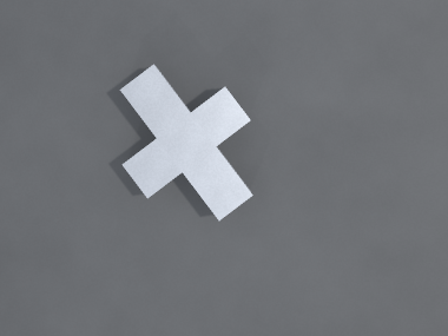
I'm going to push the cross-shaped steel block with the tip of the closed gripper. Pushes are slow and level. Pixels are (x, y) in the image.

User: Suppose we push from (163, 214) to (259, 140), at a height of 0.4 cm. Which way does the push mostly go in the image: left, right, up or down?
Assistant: right

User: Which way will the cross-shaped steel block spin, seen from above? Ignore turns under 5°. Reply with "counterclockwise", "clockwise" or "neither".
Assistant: counterclockwise
